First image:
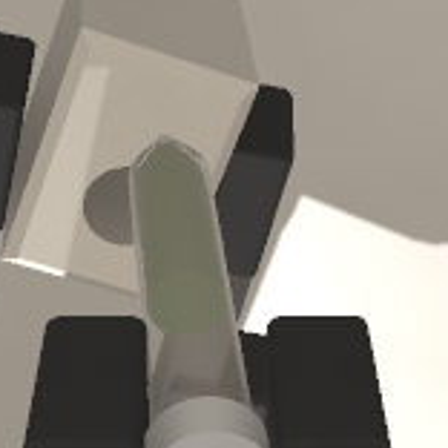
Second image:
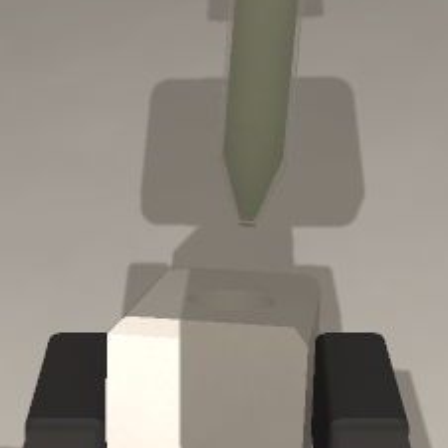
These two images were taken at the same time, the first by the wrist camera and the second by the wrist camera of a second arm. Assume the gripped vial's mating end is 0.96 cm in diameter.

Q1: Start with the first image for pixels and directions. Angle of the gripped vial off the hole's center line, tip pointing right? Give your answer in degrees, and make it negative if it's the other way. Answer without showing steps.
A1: -1
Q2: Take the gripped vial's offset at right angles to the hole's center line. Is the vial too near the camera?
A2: Yes
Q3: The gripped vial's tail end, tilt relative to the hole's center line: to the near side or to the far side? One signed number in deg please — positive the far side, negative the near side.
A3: +4
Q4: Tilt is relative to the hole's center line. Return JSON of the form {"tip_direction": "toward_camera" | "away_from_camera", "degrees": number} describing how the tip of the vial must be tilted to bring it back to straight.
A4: {"tip_direction": "away_from_camera", "degrees": 4}
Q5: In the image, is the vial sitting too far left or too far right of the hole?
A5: Right
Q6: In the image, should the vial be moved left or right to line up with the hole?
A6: Left
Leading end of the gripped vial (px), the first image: (164, 143)
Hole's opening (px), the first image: (126, 206)
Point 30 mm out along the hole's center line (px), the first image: (131, 325)
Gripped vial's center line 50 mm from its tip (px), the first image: (198, 393)
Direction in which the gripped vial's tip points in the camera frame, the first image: [-0.10, -0.56, 0.82]
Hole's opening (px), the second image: (231, 300)
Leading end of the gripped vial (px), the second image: (246, 224)
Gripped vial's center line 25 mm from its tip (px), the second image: (263, 37)
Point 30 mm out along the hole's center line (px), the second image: (240, 58)
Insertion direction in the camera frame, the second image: [-0.03, 0.97, 0.25]
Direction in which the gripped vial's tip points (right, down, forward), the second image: [-0.08, 0.95, 0.31]
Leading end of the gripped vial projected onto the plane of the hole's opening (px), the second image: (244, 278)
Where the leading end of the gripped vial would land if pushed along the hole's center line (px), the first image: (162, 118)
